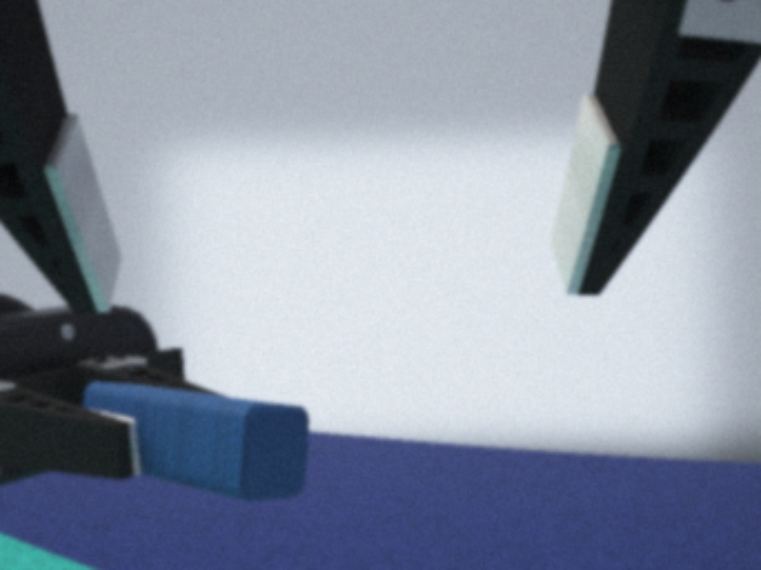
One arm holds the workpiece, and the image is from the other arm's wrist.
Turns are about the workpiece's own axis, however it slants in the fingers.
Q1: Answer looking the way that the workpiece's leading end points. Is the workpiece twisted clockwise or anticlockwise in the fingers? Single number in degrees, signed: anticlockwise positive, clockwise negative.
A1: 13
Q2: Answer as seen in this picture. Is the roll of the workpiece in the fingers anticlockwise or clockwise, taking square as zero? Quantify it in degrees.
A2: 13° clockwise
